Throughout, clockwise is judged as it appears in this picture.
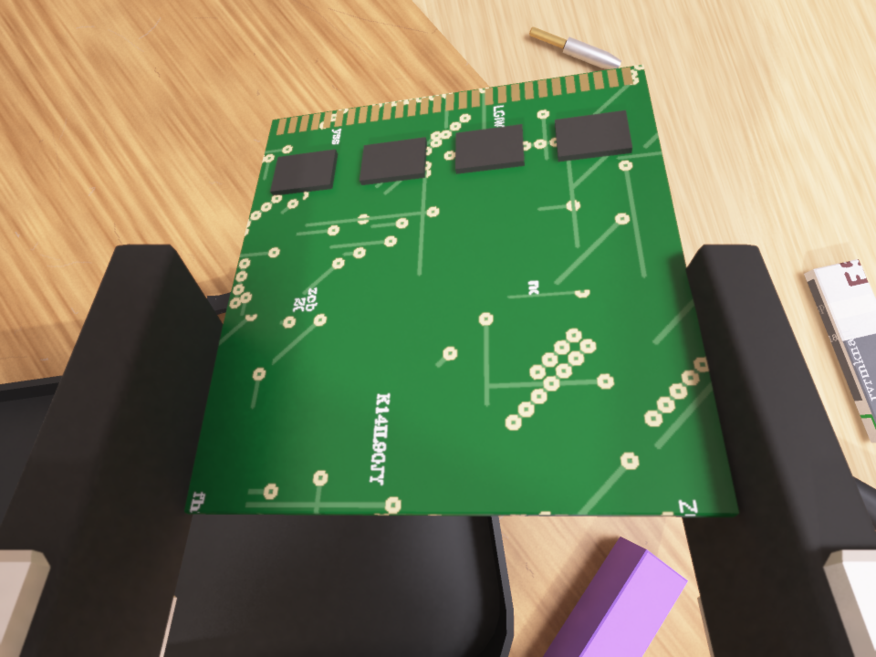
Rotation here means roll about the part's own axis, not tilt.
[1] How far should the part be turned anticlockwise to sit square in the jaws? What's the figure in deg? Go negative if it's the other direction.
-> -12
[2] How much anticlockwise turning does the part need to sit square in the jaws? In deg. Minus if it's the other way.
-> -12
